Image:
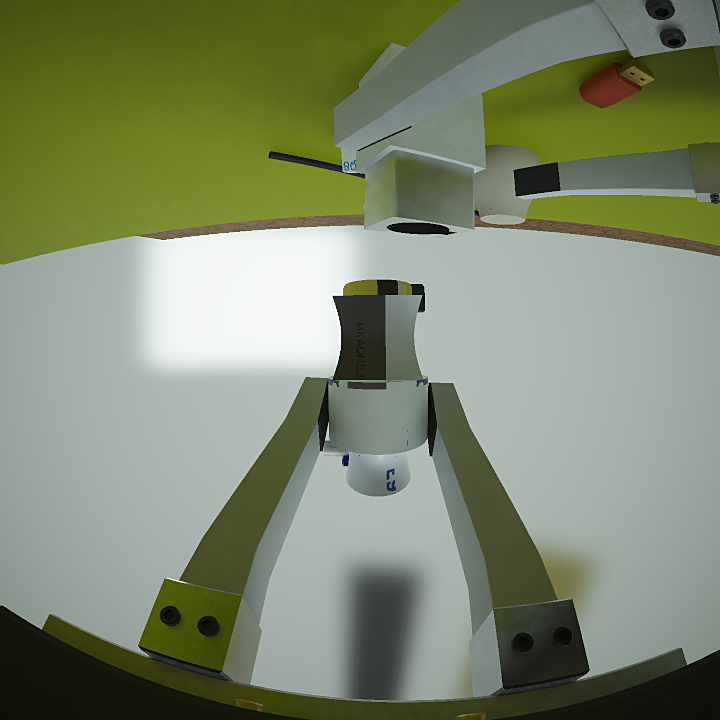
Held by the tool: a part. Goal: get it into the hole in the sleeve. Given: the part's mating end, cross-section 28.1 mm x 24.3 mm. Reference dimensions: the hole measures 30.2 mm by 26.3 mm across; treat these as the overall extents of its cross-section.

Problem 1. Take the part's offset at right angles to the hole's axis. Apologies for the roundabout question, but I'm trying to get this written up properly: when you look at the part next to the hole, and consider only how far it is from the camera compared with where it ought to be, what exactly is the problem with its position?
It's too close to the camera
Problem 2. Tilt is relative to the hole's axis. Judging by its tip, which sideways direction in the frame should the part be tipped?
Right
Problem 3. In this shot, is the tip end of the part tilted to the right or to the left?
It's tilted to the left.
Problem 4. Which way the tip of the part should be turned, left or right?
It should be turned to the right.
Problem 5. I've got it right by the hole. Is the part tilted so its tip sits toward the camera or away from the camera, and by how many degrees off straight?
Tip away from the camera, 8°
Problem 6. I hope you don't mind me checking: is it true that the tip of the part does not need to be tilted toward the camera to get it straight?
No
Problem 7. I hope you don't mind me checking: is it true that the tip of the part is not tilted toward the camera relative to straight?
Yes
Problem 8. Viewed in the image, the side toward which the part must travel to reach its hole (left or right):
Right
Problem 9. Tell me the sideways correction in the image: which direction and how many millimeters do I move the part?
Right, 14.7 mm
